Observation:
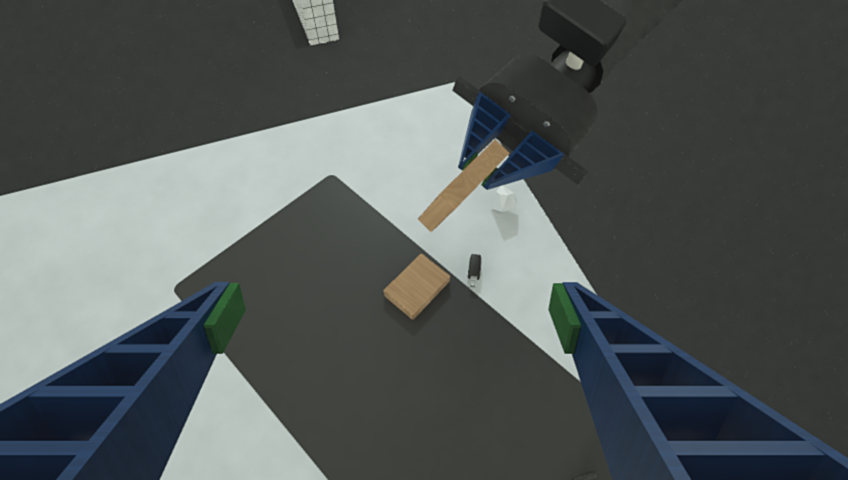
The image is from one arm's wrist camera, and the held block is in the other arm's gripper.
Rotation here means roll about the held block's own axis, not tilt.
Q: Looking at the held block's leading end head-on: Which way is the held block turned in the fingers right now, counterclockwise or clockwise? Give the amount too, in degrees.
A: clockwise, 10°

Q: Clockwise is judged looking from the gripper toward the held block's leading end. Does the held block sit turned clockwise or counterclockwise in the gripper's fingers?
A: counterclockwise

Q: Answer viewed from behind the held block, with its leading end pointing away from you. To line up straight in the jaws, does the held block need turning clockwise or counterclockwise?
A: clockwise

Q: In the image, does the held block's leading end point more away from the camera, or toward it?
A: toward

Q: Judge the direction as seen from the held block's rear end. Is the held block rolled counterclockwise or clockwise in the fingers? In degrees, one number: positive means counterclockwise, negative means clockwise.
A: 10
